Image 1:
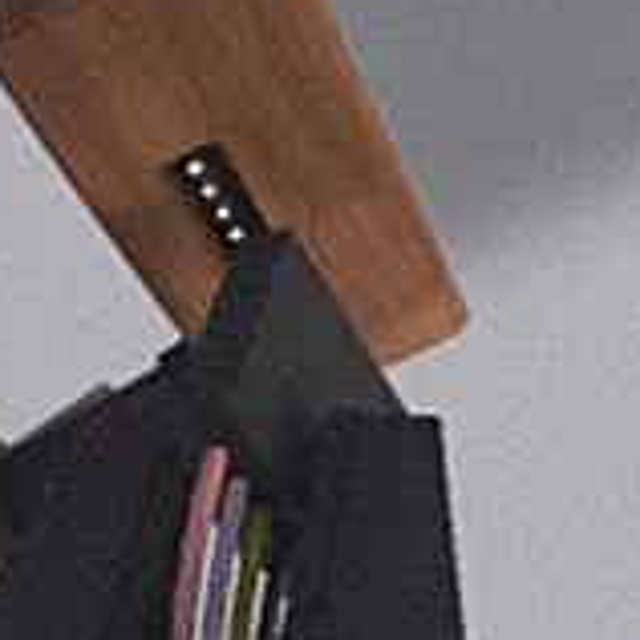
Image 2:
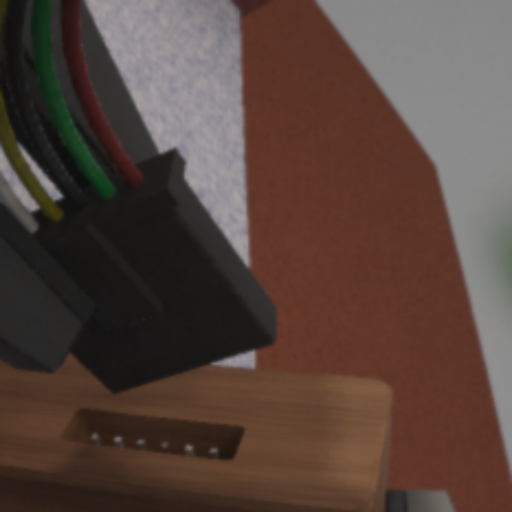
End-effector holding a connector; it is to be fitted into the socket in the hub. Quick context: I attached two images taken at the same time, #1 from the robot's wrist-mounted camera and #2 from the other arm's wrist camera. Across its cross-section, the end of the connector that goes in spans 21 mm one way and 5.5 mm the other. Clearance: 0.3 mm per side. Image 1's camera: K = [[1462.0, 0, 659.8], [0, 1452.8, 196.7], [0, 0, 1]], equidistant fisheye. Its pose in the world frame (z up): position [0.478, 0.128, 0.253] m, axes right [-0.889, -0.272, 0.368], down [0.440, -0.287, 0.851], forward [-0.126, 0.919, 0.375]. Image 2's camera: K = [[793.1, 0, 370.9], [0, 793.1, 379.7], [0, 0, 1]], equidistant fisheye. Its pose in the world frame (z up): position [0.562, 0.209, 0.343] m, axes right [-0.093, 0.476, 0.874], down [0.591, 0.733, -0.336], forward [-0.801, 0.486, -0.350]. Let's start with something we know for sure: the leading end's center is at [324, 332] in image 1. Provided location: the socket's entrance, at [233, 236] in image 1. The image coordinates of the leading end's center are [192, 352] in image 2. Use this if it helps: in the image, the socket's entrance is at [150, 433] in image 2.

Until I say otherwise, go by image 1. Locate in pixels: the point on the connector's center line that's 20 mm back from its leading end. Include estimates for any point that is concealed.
[279, 500]
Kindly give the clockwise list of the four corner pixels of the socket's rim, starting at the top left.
[148, 171], [217, 138], [310, 293], [249, 321]
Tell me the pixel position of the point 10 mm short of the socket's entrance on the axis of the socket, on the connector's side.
[263, 323]
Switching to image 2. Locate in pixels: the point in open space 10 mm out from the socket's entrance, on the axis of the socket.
[137, 362]
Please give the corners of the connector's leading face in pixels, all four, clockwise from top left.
[119, 358], [278, 306], [277, 345], [113, 396]
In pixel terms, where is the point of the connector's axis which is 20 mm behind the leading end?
[87, 232]
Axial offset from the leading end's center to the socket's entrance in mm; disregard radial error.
9.3 mm
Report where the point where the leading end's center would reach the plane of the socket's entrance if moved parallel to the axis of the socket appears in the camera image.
[201, 418]
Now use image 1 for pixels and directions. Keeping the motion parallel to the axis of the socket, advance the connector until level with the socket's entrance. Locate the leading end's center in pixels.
[294, 253]
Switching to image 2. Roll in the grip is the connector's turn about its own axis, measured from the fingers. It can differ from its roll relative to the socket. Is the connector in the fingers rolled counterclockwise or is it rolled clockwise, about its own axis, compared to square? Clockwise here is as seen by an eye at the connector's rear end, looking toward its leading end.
Counterclockwise
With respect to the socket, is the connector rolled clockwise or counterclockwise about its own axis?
Counterclockwise
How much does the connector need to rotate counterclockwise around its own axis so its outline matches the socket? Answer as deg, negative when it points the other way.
-8
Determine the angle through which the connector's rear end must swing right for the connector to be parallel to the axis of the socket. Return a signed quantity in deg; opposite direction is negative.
26
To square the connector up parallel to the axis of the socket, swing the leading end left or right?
Left
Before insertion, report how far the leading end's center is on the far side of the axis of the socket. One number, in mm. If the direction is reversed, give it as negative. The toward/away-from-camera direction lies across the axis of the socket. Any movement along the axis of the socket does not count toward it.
1.2
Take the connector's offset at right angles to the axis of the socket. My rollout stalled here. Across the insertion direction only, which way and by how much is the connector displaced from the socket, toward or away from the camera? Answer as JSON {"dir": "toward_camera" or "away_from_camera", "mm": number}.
{"dir": "away_from_camera", "mm": 1.2}
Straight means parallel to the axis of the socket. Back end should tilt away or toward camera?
away
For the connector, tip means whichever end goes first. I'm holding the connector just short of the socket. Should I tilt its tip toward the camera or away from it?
Toward the camera.
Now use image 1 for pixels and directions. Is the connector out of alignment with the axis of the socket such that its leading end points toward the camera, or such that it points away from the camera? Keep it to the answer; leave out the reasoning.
Away
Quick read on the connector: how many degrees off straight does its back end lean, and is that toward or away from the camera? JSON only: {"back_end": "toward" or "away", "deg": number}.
{"back_end": "toward", "deg": 18}
